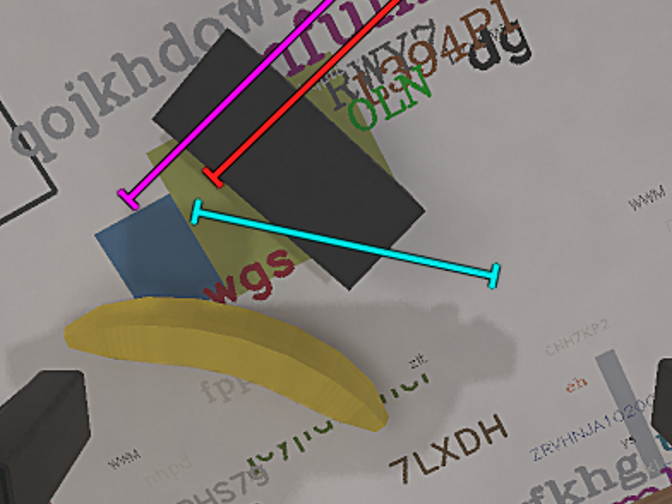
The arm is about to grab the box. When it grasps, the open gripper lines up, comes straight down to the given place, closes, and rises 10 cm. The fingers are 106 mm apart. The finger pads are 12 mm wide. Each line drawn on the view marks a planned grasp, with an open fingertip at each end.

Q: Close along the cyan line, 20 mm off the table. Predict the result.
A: It slips out as the fingers close.
